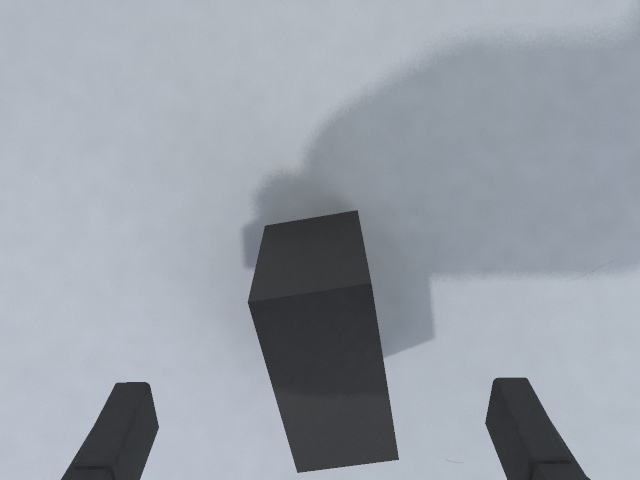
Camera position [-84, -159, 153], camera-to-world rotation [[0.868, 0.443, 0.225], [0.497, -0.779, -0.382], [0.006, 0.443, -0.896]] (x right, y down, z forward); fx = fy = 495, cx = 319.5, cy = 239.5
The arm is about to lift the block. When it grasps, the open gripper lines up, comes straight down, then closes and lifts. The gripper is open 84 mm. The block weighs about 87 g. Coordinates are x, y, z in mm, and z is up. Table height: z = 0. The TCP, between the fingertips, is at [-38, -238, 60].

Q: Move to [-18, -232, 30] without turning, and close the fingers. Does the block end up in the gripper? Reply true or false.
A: true
